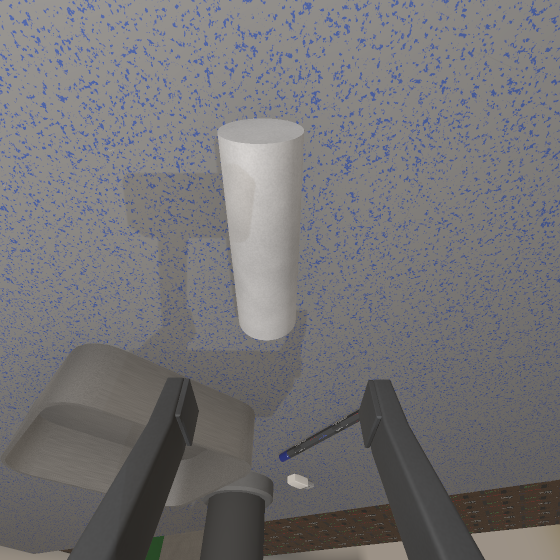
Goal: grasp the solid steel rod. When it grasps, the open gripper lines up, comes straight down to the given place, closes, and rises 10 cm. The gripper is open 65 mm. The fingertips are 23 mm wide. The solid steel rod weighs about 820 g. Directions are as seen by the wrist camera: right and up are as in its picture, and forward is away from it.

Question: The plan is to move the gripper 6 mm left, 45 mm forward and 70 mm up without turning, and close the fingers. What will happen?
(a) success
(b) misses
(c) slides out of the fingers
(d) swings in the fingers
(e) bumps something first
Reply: a
